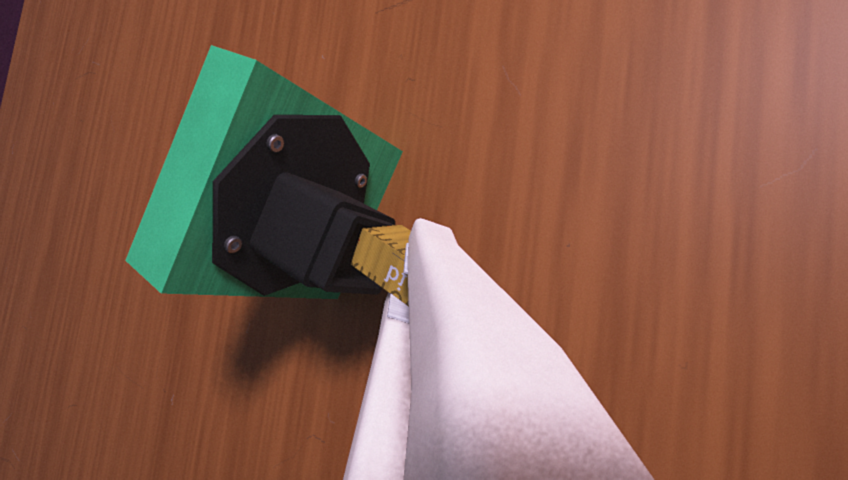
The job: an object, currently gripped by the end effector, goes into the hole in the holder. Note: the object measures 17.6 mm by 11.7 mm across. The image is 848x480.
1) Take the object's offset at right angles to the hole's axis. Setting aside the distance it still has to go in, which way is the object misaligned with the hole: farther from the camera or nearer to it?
Nearer
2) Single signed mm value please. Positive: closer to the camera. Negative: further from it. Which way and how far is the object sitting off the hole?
14.6
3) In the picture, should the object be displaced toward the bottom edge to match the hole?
Yes
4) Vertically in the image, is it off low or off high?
High
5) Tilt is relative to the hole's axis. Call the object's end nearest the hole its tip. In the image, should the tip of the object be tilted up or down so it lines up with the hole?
down
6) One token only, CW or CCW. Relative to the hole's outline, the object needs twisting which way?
CW
